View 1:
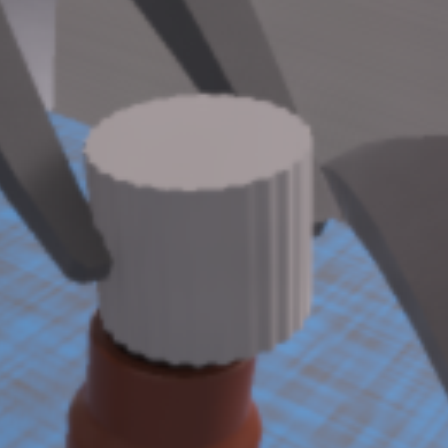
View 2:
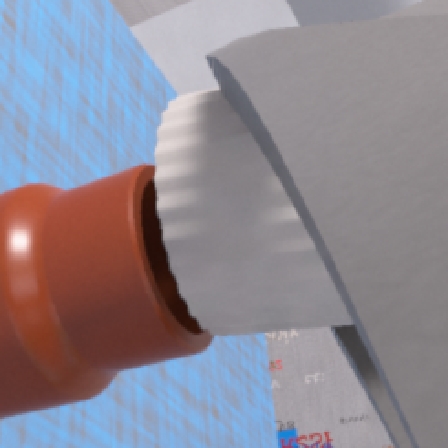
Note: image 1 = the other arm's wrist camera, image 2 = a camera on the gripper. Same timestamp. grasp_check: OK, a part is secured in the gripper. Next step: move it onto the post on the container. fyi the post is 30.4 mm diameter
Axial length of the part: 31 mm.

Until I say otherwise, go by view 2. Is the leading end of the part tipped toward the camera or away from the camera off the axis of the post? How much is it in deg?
away, 1°
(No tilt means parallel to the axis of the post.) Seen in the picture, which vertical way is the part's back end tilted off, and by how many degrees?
Down, 8°
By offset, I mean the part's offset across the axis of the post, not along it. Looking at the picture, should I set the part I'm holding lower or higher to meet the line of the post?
lower
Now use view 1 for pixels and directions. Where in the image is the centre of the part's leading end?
(205, 303)
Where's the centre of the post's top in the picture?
(174, 327)
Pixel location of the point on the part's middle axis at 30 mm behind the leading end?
(197, 145)
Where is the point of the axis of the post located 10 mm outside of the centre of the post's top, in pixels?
(179, 279)
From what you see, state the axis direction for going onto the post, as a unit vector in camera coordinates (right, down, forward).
[-0.05, 0.83, 0.55]
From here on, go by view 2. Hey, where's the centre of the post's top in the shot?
(178, 254)
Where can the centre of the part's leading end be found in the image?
(204, 214)
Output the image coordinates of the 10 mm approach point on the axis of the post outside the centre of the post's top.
(239, 237)
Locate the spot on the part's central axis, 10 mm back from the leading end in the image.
(268, 203)
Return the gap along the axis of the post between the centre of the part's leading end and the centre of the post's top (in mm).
5.8 mm
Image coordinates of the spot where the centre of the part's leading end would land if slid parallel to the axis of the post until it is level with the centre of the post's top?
(170, 224)
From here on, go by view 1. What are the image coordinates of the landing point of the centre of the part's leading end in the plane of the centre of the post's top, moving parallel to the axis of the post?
(201, 330)
